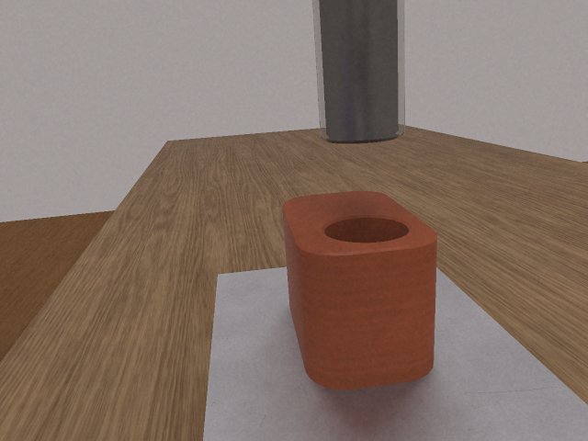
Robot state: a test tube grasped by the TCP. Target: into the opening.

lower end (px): [362, 138]
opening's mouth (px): [365, 227]
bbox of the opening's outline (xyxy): [324, 215, 408, 241]
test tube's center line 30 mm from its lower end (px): [358, 28]
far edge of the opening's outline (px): [365, 215]
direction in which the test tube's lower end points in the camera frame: [0.08, 0.95, 0.30]
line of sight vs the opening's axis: 72 deg
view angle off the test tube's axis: 82 deg
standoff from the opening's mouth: 27.9 mm
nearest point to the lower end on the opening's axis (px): [364, 137]
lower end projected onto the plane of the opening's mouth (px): [364, 228]
